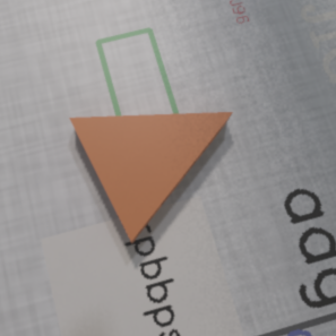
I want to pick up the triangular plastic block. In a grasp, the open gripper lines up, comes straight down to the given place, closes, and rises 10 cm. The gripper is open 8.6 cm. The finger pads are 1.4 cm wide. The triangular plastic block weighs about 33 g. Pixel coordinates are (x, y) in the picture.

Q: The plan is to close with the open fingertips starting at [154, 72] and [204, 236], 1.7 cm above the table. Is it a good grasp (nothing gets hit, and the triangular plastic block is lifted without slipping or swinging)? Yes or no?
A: No
